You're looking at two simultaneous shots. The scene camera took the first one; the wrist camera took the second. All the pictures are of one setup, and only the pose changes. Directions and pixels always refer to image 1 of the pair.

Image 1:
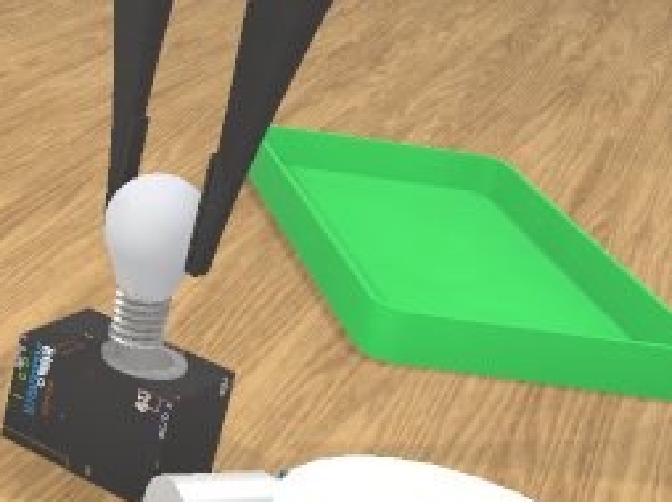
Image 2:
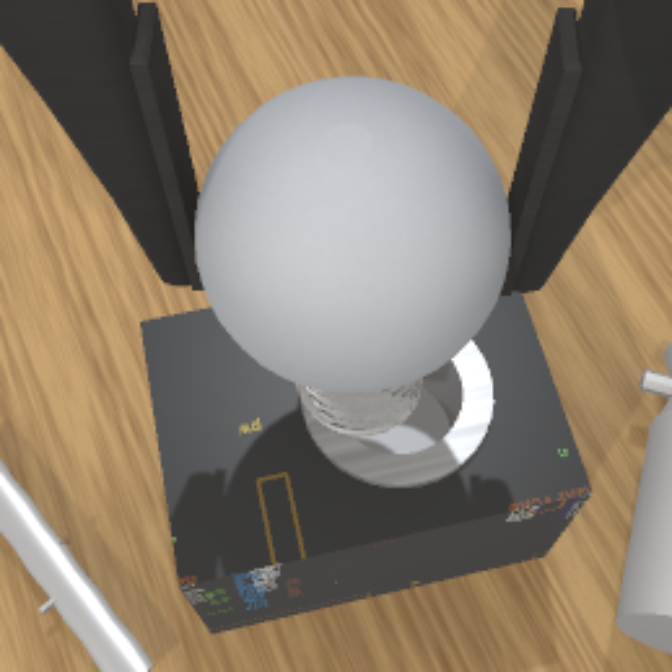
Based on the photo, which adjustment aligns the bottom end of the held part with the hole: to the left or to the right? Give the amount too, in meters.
right, 0.004 m
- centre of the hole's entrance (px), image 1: (144, 356)

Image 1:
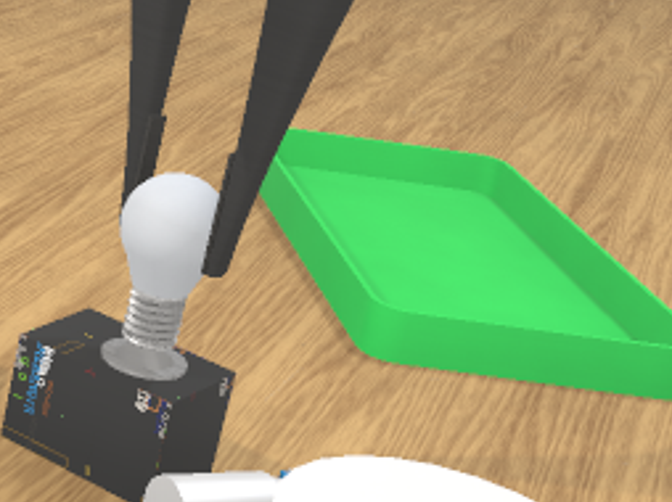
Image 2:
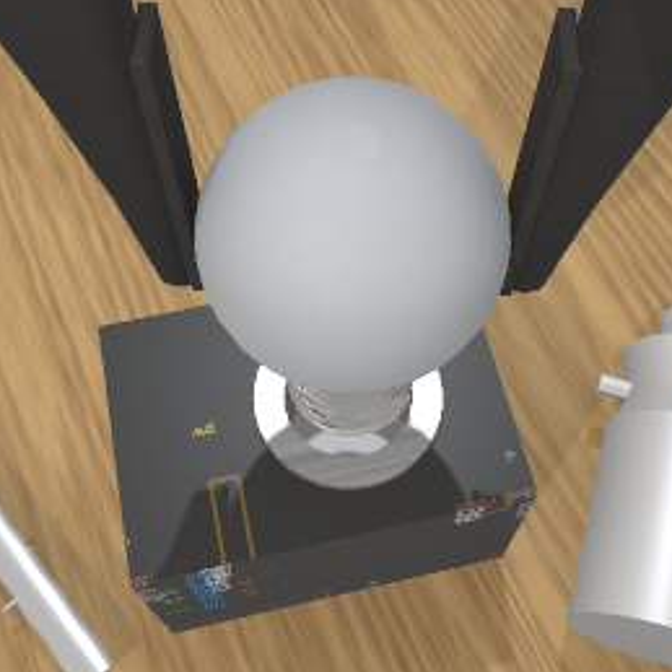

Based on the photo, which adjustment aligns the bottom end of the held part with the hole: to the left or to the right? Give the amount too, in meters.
0.000 m
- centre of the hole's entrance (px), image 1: (144, 356)

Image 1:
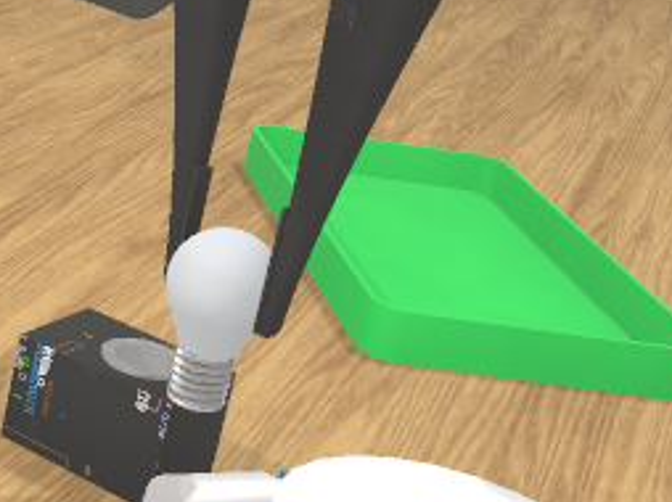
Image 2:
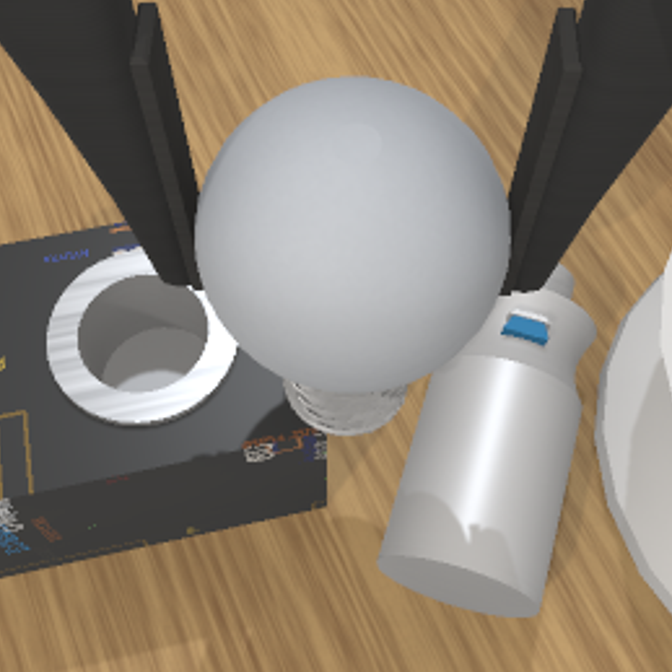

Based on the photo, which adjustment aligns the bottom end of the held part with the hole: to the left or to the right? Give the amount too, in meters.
left, 0.017 m
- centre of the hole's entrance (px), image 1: (144, 356)

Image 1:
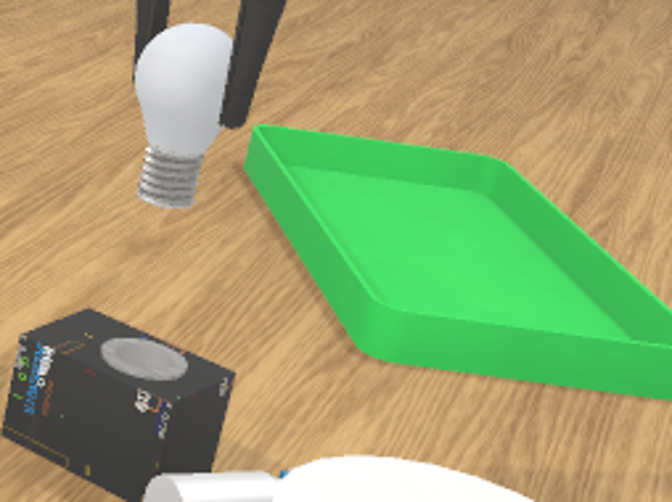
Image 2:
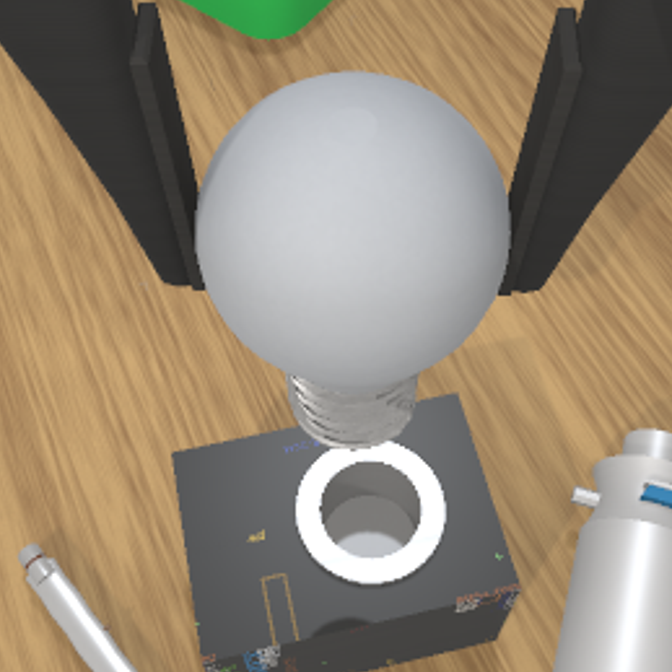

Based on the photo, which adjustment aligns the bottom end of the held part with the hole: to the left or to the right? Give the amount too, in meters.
right, 0.004 m
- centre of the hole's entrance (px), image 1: (144, 356)

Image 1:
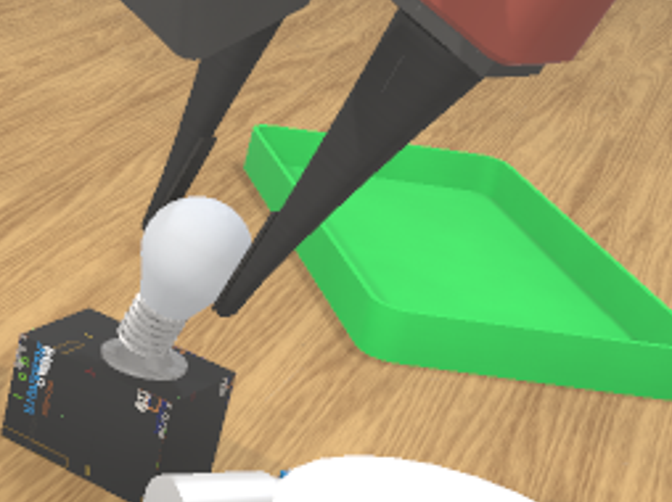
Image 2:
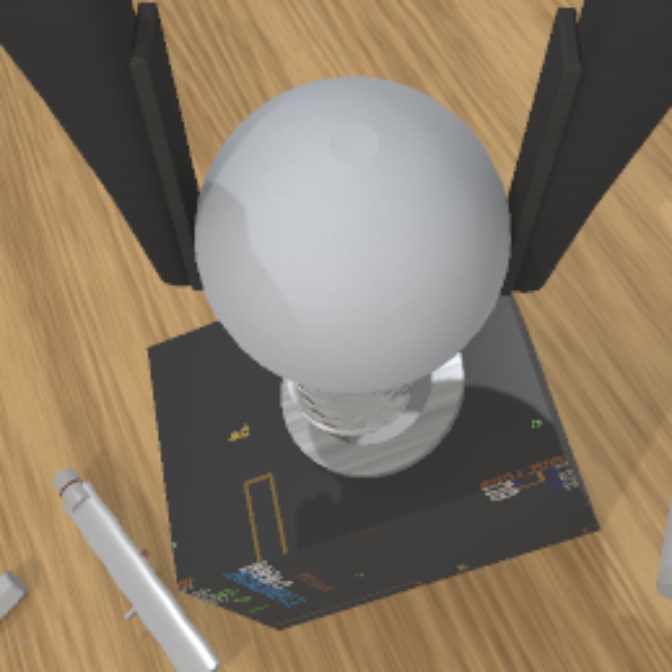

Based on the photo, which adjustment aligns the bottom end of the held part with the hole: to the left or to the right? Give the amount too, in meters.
right, 0.002 m
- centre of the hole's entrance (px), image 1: (144, 356)

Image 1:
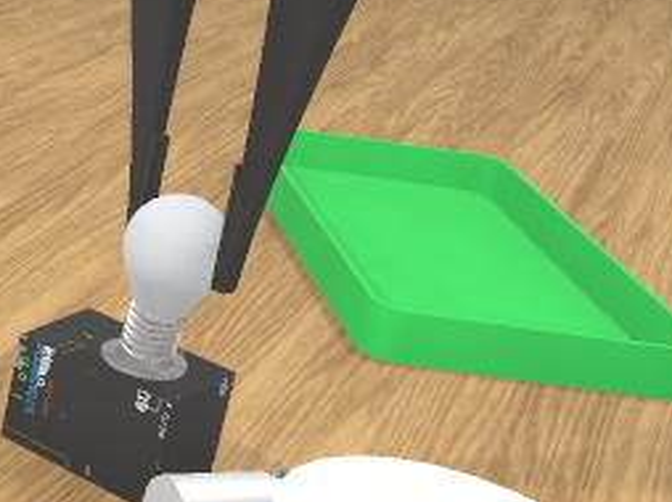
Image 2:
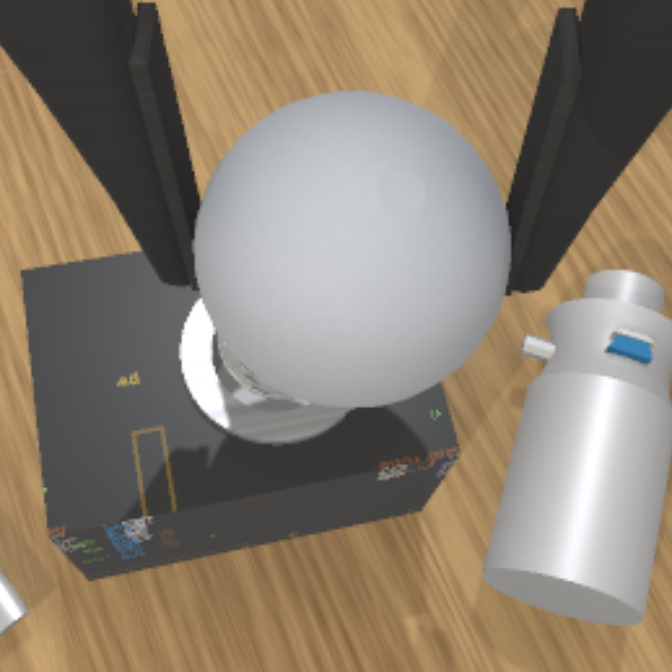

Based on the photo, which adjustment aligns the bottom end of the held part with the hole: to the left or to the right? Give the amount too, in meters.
0.000 m
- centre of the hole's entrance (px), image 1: (144, 356)
